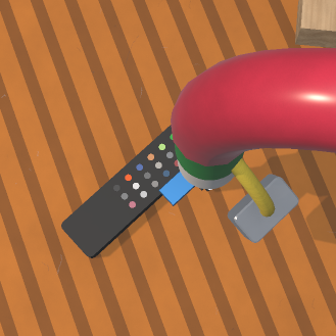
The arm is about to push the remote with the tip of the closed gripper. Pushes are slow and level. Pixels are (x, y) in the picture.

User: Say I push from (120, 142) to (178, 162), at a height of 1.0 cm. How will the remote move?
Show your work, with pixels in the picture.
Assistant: In the picture, it goes mostly right.
The center of mass is at (139, 184).
The push's line passes above the center of mass.
Pushing right, above the center of mass, turns it clockwise.
Answer: It slides, and turns clockwise by about 25° (seen from above).
